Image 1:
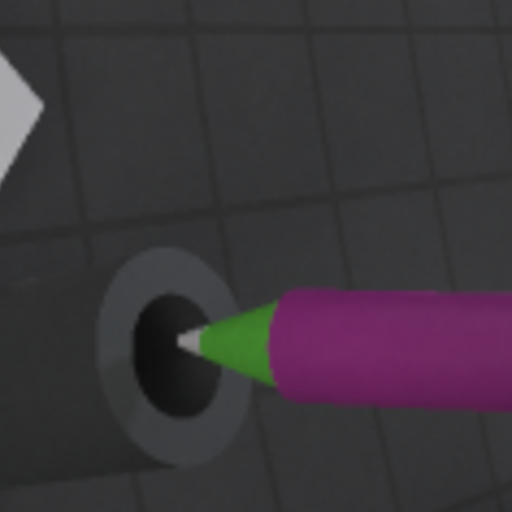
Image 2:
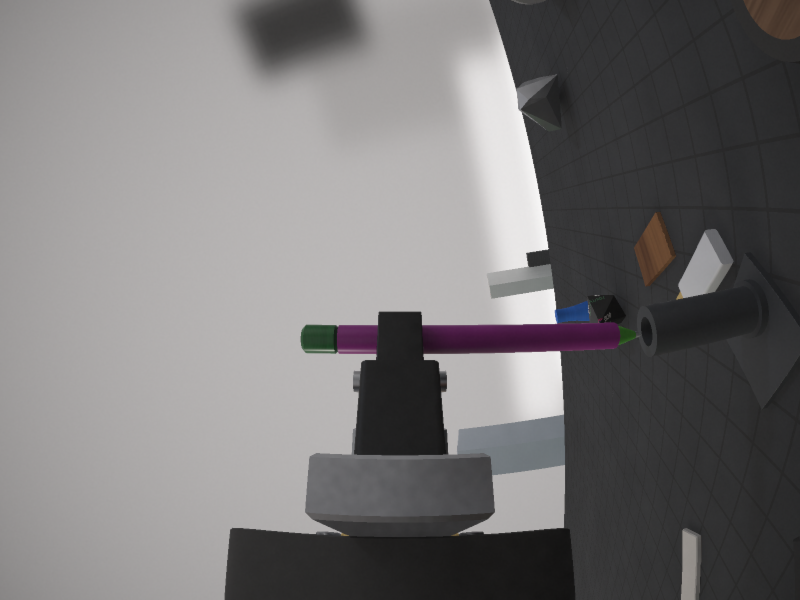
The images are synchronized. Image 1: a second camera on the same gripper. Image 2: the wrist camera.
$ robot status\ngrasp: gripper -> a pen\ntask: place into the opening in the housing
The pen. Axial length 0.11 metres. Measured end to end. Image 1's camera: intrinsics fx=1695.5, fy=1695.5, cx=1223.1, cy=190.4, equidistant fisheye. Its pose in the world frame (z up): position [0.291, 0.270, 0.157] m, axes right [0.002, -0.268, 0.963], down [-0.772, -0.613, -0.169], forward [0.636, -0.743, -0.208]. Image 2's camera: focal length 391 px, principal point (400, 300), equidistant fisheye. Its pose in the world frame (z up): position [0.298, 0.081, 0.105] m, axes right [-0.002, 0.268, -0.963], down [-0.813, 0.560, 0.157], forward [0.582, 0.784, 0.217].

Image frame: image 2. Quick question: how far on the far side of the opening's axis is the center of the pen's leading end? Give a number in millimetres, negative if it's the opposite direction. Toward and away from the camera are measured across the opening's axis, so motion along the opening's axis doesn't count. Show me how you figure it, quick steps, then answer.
Image 2: leading end at (640, 334), opening at (646, 331)
Image 1: leading end at (180, 340), opening at (177, 356)
Let g be the gap along the axis, d the offset away from image 2's camera, and s the offset downward in image 2
s ≈ 0.6 mm
In image 2 it looks 2.3 mm out along the axis: 0.92 g + 0.38 d = 2.3
In image 1 it looks -1.1 mm across the axis (down is positive): -0.92 d + 0.39 s = -1.1
Solving: g = 1.9 mm, d = 1.4 mm
Answer: +1.4
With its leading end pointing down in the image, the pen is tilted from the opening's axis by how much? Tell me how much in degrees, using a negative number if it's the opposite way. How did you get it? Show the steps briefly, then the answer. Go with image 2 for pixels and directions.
Leading end at (640, 334)
50 mm back along its center line: (503, 338)
If it were straight, that would be at (499, 359)
The difference has a component of 18.7 px up in the image
At about 3.16 px/mm, that's 18.7 / 3.16 = 5.9 mm
Its back end leans asin(5.9 / 50) = 7° that way, so its leading end points down in the image
Answer: +7
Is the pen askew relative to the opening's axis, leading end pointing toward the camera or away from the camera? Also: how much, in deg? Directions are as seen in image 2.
Away, 14°
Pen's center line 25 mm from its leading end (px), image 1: (452, 351)
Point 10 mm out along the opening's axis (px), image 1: (260, 340)
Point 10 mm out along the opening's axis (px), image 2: (620, 336)
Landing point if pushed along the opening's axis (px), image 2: (645, 333)
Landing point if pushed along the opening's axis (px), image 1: (165, 343)
